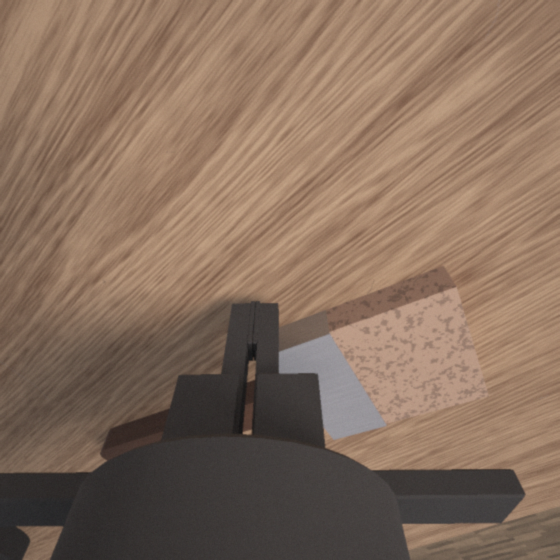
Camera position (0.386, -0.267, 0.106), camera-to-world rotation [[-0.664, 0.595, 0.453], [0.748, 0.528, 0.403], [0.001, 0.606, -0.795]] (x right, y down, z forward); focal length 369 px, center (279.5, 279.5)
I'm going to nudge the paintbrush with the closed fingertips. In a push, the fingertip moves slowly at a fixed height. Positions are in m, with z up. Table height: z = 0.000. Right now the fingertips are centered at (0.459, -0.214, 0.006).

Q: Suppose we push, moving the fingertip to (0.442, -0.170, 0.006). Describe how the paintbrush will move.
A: It slides, and turns clockwise by about 15° (seen from above).
